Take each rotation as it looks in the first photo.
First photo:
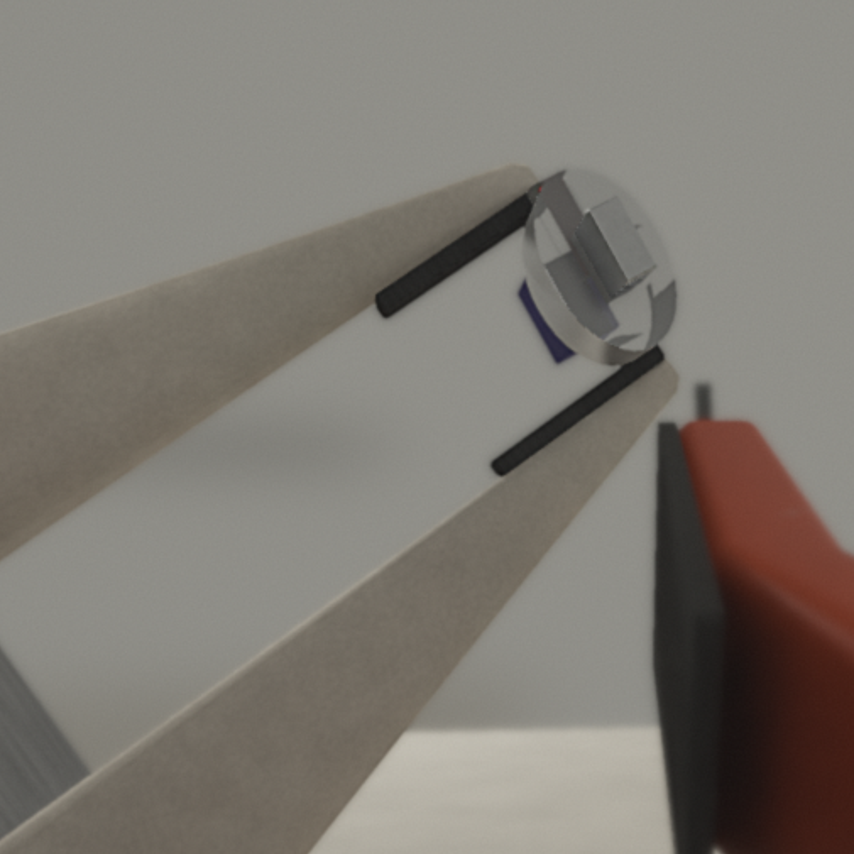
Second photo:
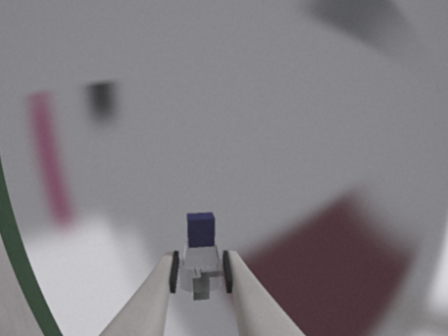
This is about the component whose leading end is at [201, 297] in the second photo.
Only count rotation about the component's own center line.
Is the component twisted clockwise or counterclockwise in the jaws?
Clockwise
